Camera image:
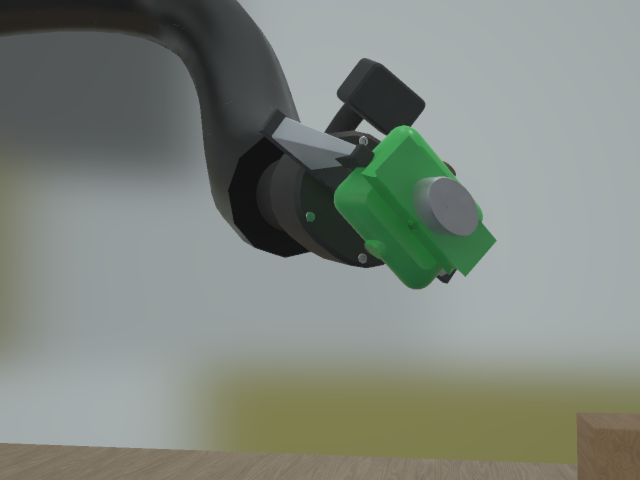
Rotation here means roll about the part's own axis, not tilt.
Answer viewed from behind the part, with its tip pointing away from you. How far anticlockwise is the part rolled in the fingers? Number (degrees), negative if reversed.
+10
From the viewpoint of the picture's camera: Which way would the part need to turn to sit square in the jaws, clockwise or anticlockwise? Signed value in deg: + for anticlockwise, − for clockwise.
+10
